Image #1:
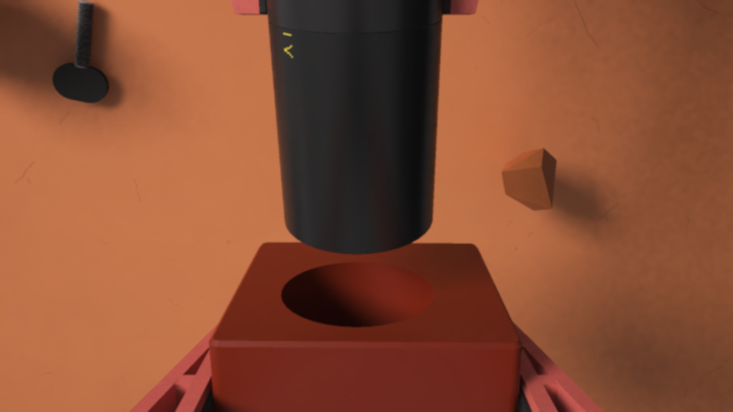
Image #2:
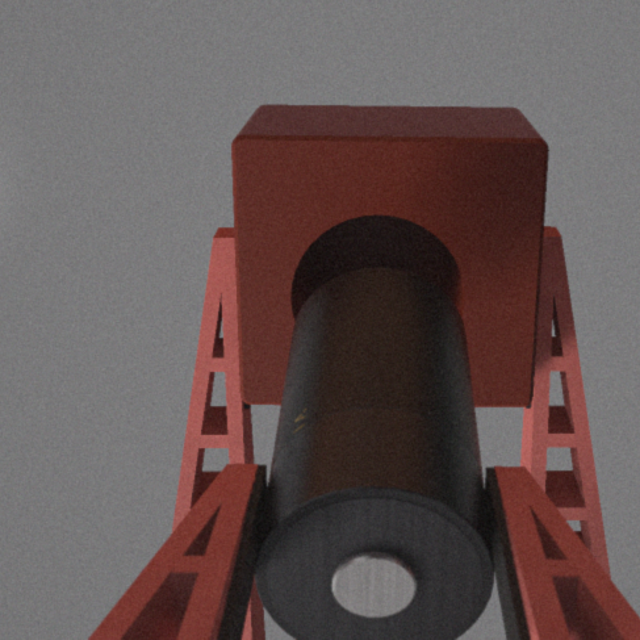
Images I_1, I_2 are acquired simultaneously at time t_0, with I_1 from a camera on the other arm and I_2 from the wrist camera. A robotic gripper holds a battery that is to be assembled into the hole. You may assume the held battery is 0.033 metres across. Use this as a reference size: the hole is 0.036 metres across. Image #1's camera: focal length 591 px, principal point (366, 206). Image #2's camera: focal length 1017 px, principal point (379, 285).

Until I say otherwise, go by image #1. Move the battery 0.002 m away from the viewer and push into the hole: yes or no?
No. Swing the battery's back end 10.6° away from the viewer, pivoting on its tip. Then make that move, and guide it straight in.
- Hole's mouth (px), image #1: (357, 290)
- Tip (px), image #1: (358, 216)
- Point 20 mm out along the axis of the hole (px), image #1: (357, 209)
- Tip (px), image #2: (379, 343)
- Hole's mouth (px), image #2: (377, 299)
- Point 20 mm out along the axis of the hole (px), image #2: (377, 334)
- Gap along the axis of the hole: 0.019 m
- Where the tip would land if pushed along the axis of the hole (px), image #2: (379, 308)
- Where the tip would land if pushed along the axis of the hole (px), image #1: (359, 294)
